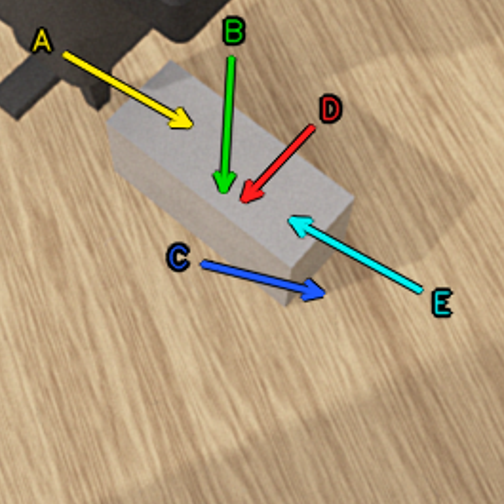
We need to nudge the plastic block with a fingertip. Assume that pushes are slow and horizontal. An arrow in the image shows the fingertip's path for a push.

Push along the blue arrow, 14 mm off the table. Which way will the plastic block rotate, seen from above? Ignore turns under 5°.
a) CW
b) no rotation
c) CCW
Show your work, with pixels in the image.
The push goes from (203, 264) to (320, 293).
In the image, it goes mostly right.
The center of mass is at (227, 183). Projected to the push's height, it's at (227, 191).
The push's line passes below the center of mass.
Pushing right, below the center of mass, turns it counterclockwise.
Answer: c
